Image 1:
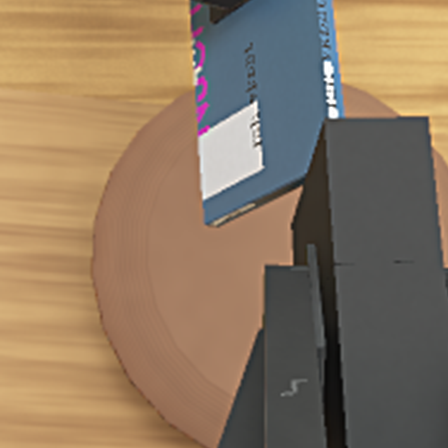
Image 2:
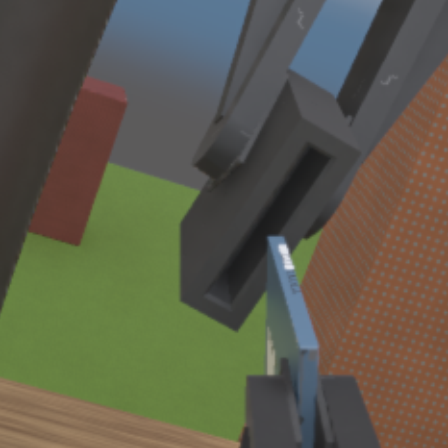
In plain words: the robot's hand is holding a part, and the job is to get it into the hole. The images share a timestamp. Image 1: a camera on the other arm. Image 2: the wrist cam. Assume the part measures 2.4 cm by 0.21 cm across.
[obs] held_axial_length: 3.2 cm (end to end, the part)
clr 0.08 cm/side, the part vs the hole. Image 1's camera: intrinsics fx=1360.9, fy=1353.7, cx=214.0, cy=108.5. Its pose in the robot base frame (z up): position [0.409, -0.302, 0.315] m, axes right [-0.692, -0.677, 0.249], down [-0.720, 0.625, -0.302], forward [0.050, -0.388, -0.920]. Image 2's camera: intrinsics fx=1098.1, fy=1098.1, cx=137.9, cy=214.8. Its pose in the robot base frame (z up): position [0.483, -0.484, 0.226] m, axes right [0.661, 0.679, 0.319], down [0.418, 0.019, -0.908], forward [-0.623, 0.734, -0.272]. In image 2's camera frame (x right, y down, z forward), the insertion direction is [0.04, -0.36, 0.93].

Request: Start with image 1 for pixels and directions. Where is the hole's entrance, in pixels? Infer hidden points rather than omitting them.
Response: (352, 175)

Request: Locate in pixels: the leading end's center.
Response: (273, 196)

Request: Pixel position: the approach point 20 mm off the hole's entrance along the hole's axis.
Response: (339, 1)

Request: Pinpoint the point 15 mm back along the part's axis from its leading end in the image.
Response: (262, 70)

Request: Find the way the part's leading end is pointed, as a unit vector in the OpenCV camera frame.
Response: [0.07, 0.93, -0.37]

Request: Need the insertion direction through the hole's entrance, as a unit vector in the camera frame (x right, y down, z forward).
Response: [0.03, 0.92, -0.39]

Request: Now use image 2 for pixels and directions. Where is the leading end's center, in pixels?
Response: (273, 314)

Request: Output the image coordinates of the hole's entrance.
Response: (268, 229)

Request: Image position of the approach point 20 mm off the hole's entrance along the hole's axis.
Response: (280, 290)

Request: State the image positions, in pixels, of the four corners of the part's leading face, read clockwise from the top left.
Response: (267, 236), (283, 235), (278, 389), (263, 389)

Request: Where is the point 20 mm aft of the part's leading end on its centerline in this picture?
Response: (291, 387)

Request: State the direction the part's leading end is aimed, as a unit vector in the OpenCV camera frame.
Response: [0.00, -0.36, 0.93]

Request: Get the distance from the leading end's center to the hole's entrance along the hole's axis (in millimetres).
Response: 1.4

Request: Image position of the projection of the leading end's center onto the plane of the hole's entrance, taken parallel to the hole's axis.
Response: (272, 310)

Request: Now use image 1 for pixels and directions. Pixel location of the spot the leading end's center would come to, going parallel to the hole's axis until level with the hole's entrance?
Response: (273, 208)

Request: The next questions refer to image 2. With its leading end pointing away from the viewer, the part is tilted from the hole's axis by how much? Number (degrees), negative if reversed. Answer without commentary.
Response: -1

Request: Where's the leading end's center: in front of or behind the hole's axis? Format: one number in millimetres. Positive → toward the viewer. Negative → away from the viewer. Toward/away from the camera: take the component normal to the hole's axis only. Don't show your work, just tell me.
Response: -12.4

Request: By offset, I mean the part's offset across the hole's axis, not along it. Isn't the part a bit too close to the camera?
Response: No

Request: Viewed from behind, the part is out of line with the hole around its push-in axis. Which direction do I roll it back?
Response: Clockwise

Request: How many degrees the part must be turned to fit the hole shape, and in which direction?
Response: 31° clockwise

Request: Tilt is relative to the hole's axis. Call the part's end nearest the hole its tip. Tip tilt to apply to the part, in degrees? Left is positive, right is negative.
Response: -2°

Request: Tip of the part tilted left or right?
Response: Left

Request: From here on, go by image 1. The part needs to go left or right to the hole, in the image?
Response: Right

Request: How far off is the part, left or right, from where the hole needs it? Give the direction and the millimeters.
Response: 8.5 mm left
